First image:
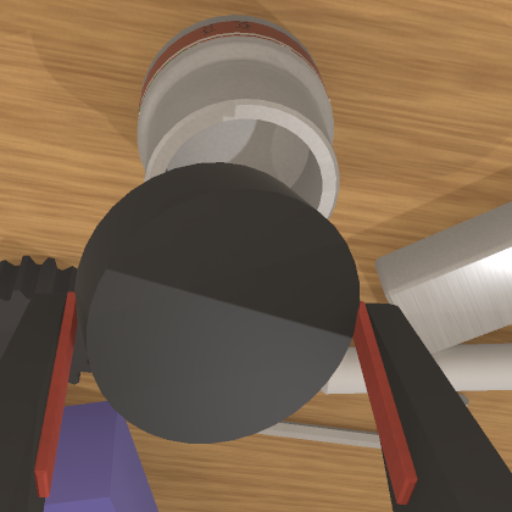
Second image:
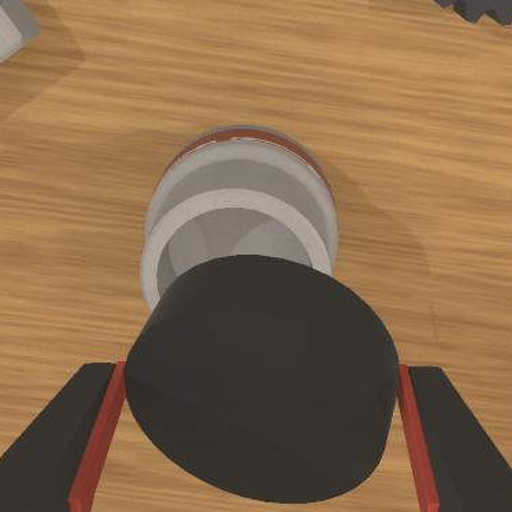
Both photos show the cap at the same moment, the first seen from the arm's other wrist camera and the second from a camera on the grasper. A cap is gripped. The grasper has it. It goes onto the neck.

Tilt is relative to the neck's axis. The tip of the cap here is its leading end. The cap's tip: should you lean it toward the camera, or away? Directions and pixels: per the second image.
away
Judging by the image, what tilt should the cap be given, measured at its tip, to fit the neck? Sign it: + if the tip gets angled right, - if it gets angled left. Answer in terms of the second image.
-13°
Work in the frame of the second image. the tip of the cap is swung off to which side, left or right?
right
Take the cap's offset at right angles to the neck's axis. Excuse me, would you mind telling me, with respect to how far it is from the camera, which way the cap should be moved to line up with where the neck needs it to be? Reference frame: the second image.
Farther from the camera
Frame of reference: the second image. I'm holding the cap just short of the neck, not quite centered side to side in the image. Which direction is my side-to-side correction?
Leftward.
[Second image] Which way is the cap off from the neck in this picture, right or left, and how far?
Right, 8.0 mm
